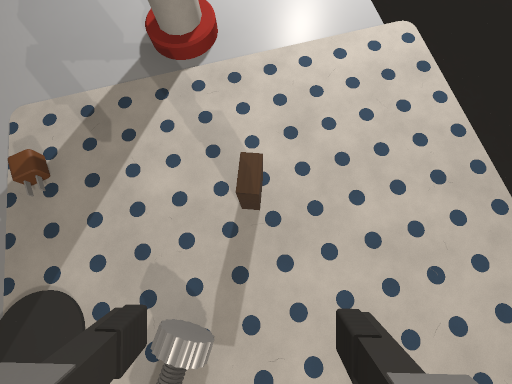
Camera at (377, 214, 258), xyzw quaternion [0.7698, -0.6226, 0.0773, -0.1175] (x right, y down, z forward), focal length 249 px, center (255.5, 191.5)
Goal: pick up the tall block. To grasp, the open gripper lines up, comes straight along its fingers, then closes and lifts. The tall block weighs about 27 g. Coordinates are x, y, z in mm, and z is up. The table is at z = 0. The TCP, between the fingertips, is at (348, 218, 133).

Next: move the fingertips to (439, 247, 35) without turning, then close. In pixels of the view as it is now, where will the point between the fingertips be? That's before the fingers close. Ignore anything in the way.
(241, 189)

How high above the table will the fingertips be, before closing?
35 mm

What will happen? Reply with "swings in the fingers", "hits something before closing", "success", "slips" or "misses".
success

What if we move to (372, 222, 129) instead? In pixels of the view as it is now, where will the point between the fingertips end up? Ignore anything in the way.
(244, 271)

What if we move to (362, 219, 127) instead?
(246, 294)

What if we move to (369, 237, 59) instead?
(231, 268)

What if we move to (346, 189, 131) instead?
(303, 345)

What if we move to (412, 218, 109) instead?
(267, 204)

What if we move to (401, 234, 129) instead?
(235, 209)
